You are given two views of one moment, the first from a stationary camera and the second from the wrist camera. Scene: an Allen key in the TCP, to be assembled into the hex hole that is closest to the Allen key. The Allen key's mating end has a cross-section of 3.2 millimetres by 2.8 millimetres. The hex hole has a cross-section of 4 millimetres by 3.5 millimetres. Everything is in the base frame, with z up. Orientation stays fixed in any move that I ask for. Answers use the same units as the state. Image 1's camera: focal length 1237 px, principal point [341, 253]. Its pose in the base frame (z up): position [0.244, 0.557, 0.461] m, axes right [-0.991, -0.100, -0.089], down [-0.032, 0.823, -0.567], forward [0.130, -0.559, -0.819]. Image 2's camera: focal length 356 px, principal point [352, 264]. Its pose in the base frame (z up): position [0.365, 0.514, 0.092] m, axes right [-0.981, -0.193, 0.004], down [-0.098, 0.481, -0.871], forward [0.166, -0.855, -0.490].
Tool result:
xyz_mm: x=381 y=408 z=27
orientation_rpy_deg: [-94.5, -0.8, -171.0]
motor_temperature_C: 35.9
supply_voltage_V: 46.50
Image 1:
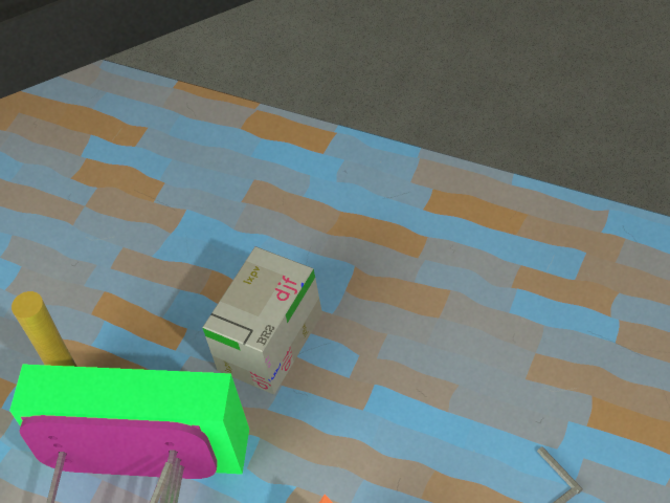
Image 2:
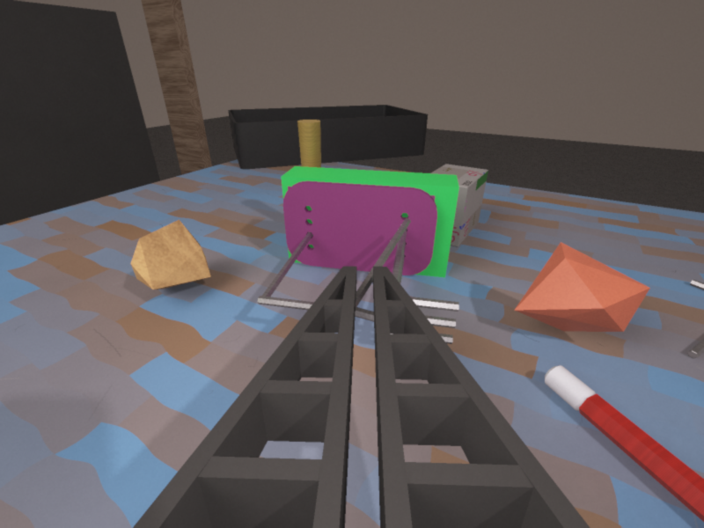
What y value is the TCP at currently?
408
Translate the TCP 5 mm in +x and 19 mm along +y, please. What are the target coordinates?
x=386 y=427 z=27
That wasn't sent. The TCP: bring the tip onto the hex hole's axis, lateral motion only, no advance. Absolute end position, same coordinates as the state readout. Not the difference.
x=383 y=408 z=26
